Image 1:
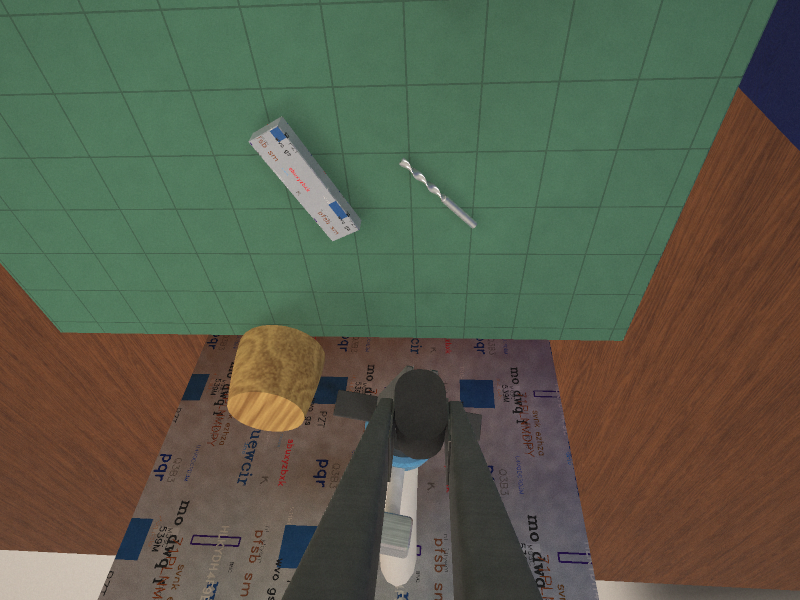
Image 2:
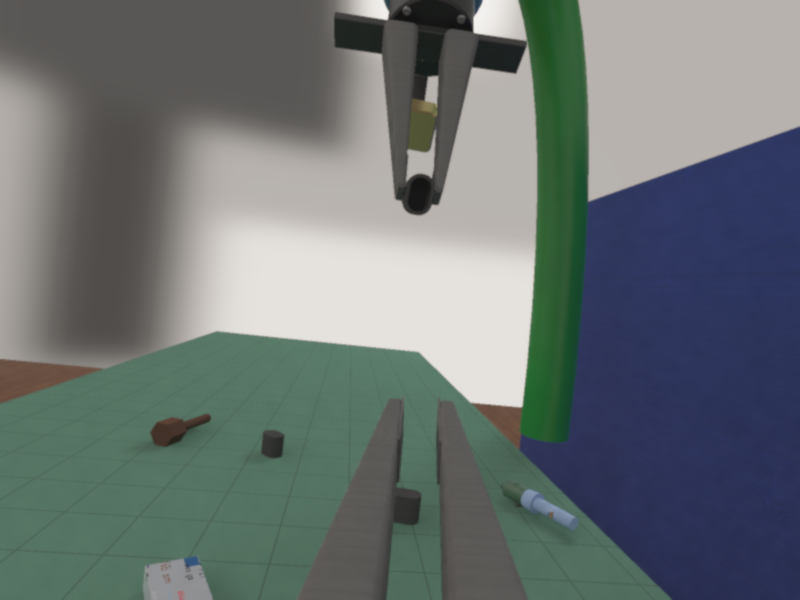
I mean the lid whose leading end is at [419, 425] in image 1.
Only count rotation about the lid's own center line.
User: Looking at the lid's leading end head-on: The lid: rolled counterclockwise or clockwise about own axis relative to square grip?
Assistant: Clockwise
